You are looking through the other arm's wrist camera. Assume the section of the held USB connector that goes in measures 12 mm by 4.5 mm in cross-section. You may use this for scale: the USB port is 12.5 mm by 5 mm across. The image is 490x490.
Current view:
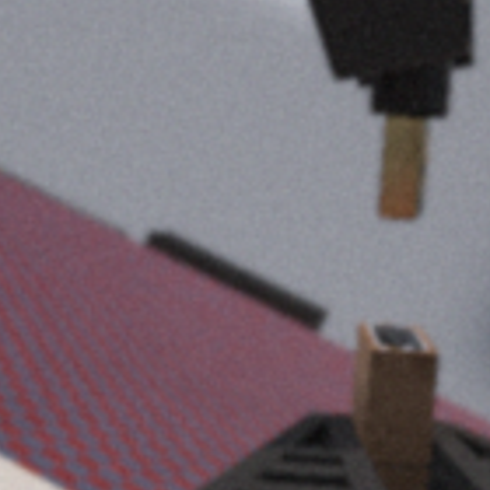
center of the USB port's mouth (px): (396, 337)
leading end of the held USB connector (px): (401, 216)
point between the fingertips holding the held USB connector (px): (409, 72)
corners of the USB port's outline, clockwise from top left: (369, 325), (410, 327), (426, 350), (381, 347)
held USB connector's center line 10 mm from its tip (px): (407, 133)
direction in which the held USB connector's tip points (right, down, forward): [-0.04, 0.99, 0.17]
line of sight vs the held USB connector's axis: 85°
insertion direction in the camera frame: [-0.05, 0.98, 0.17]
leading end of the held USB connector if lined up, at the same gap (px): (406, 221)
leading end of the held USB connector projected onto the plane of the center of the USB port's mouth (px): (391, 326)
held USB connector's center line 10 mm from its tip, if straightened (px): (408, 133)

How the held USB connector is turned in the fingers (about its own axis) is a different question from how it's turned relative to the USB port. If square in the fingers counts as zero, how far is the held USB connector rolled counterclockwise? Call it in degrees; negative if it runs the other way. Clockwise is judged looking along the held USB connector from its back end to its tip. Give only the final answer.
0

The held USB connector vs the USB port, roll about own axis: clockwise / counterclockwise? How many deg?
13° clockwise

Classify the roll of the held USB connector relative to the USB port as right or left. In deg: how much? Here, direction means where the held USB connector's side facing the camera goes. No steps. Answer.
13° left

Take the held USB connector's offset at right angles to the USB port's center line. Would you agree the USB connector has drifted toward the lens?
No

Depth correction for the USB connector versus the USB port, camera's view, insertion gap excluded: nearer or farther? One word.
nearer
